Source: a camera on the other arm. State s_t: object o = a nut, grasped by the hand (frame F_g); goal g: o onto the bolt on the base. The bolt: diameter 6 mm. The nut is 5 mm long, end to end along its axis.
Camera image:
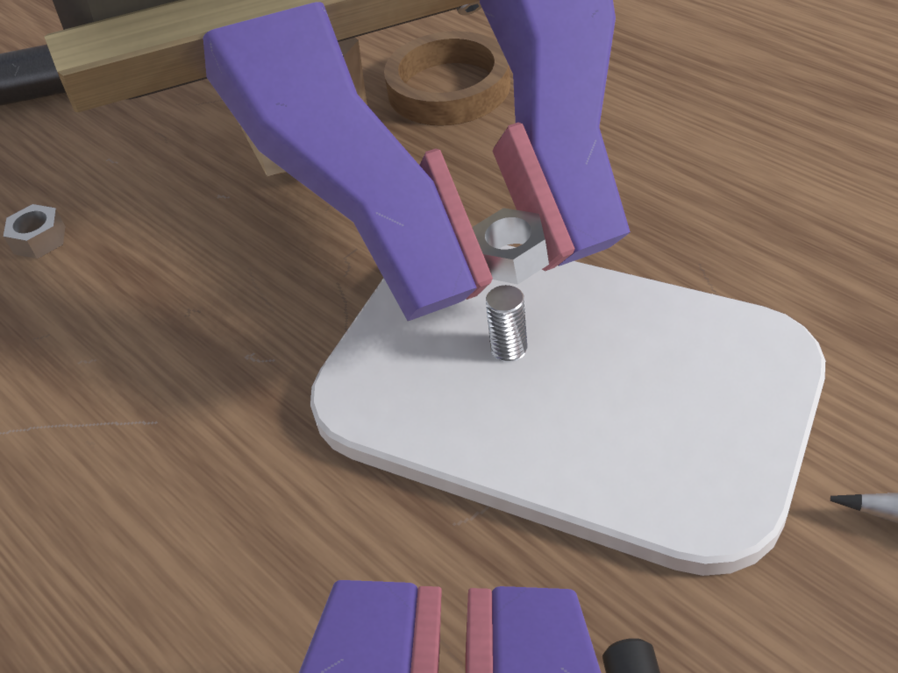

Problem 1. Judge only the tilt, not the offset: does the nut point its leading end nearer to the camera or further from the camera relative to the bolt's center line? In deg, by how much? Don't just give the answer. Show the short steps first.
If it were straight, the nut would be seen about 47° from end-on
It's seen about 47° from end-on
Its tail end leans 47 - 47 = 0°
Answer: 0°

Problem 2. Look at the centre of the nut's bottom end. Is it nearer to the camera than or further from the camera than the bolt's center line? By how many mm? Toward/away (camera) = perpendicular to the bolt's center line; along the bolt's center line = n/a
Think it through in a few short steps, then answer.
Leading end at [513, 259], bolt at [504, 297]
Gap along the axis ≈ 8.6 mm
Pushed straight on, it lands at [516, 301]
Its miss has a component of 4.3 px nearer to the camera
Scale that way ≈ 4.76 px/mm
Offset = 4.3 / 4.76 = 0.9 mm
Answer: 0.9 mm nearer

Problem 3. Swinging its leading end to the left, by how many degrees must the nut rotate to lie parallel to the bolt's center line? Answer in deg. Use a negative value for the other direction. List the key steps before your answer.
Leading end at [513, 259]
10 mm back along its center line: [503, 206]
If it were straight, that would be at [509, 206]
The difference has a component of 6.2 px to the left
At about 7.37 px/mm, that's 6.2 / 7.37 = 0.8 mm
Its tail end leans asin(0.8 / 10) = 5° that way, so its leading end points to the right
Answer: 5
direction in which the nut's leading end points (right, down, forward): [0.18, 0.66, 0.73]
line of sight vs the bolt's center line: 44°
